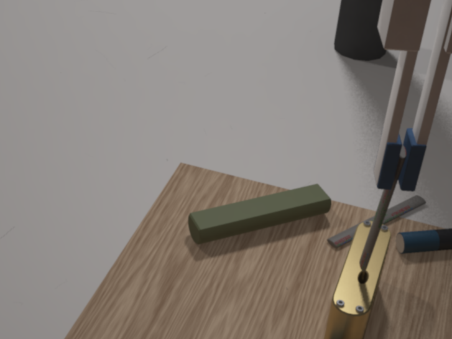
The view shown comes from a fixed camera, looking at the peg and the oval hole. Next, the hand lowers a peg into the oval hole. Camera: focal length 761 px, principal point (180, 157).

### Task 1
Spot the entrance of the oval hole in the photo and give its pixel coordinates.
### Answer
(363, 277)

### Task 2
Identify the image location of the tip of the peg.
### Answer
(363, 264)

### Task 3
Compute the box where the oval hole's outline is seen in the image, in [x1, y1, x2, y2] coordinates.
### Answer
[358, 270, 367, 283]

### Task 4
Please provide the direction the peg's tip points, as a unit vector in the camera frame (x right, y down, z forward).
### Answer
[-0.04, 0.70, 0.71]

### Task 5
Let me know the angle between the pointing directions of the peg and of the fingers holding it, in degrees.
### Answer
10

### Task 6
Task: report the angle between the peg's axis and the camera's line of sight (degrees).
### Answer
39

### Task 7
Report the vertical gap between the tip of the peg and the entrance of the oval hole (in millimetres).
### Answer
8.6

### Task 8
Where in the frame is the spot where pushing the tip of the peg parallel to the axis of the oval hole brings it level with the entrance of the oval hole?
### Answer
(360, 275)

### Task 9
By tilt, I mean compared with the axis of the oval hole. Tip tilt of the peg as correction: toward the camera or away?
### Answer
As correction, the tip should be tilted 9° toward the camera.

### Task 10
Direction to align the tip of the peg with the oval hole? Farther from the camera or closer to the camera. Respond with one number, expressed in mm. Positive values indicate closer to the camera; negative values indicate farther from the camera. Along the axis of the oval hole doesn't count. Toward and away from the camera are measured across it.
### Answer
0.2

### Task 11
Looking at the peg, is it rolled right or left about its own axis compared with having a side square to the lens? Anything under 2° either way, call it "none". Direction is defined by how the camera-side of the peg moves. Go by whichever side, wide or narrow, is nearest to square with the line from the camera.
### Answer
right

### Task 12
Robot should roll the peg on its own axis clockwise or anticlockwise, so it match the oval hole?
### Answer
clockwise

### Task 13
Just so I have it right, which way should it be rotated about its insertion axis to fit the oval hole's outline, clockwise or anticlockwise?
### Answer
Clockwise

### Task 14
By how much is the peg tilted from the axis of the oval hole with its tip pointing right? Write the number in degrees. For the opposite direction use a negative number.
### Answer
-4
